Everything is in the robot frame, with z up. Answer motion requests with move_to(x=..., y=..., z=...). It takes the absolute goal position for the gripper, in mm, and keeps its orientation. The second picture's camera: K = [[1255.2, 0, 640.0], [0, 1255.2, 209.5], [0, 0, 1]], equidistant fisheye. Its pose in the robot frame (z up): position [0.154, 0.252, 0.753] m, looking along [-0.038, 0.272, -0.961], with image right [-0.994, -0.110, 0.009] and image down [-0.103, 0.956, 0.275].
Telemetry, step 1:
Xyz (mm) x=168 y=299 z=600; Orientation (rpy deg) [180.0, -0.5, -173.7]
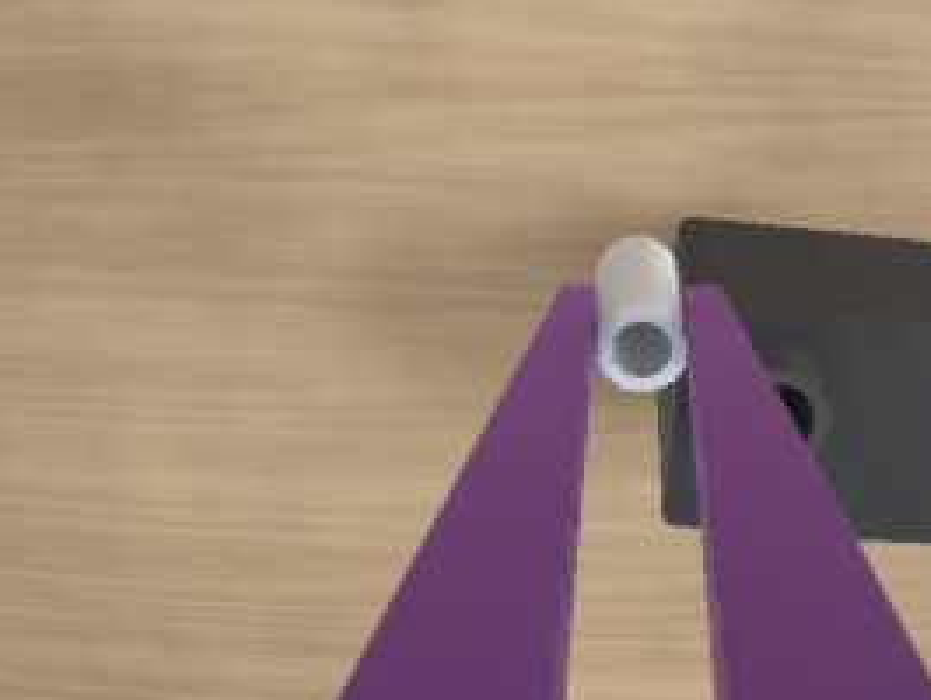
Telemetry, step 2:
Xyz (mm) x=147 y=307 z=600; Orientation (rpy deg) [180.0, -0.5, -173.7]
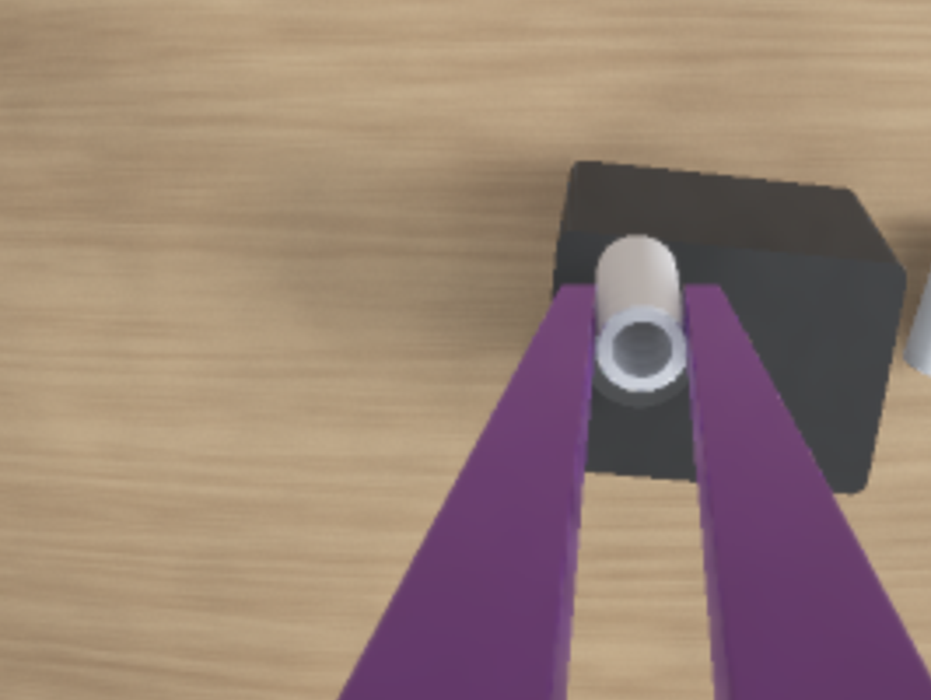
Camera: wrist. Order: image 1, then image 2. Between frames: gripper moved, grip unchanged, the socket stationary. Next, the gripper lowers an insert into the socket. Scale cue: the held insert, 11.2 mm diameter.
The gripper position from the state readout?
x=147 y=307 z=600

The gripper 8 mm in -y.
move_to(x=147, y=299, z=600)

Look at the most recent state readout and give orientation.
[180.0, -0.5, -173.7]
